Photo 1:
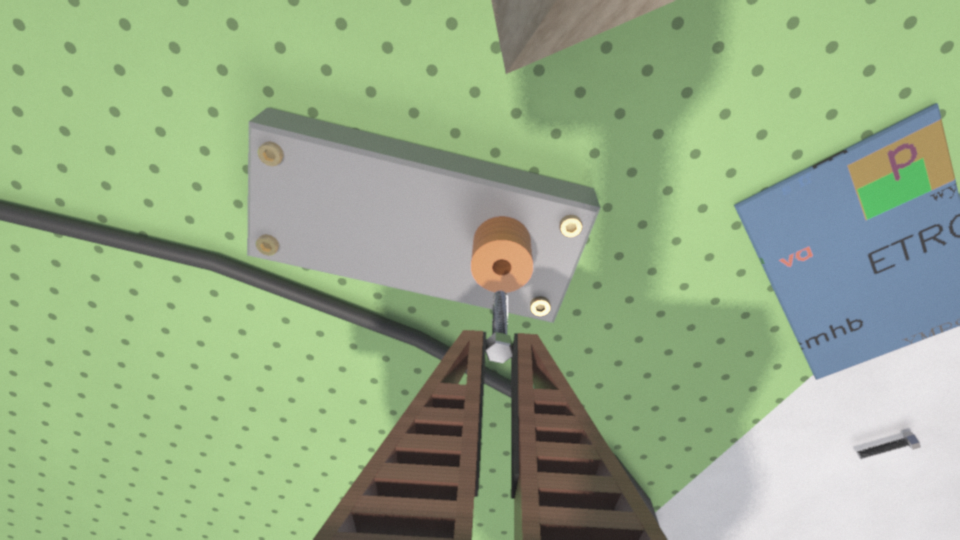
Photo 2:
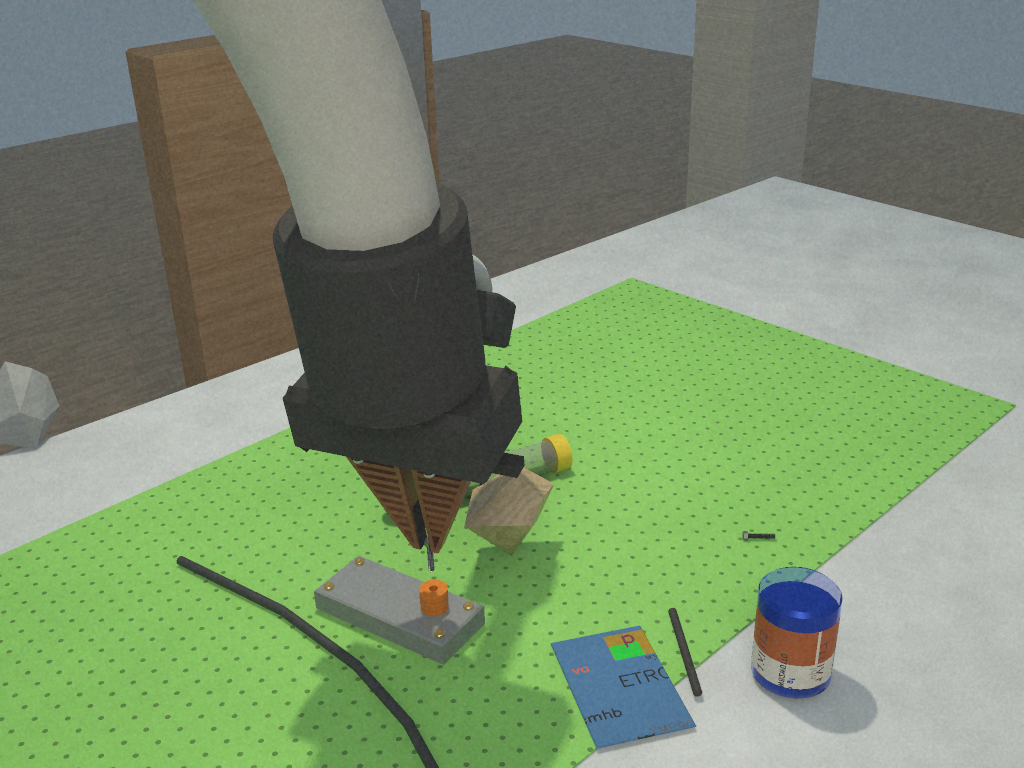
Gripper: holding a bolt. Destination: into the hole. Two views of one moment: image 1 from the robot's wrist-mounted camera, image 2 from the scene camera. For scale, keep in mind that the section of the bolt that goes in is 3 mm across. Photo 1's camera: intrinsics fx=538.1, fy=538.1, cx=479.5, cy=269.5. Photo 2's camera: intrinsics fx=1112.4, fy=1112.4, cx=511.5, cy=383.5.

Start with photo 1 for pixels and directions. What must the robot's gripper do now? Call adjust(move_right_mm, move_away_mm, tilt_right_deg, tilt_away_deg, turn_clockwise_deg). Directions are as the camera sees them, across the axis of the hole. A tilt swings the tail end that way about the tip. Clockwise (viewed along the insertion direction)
adjust(0.3, 0.0, 0, 0, 0)
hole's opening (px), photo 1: [501, 267]
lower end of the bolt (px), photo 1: [500, 296]
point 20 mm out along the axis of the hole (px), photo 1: [501, 323]
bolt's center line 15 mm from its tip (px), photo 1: [499, 343]
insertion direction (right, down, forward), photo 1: [0.04, -0.54, 0.84]
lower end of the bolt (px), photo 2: [431, 569]
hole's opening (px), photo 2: [433, 588]
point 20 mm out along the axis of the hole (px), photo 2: [430, 554]
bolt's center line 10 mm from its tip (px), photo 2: [430, 552]
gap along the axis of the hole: 11.0 mm
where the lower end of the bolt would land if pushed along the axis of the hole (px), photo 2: [432, 588]
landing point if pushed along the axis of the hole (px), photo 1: [500, 267]
